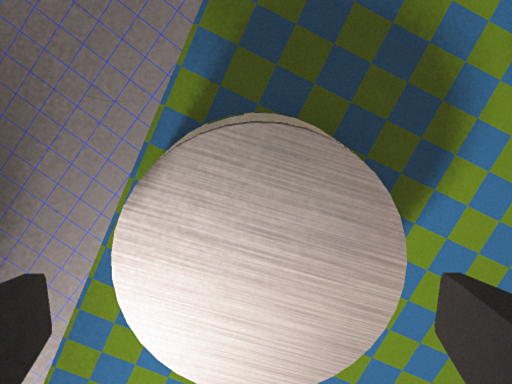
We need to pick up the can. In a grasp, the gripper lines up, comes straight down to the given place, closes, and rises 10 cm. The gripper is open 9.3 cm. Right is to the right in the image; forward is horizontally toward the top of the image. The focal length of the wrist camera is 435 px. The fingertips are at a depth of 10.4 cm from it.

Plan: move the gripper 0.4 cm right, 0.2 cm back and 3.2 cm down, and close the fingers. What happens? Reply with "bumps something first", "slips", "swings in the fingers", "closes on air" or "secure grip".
secure grip
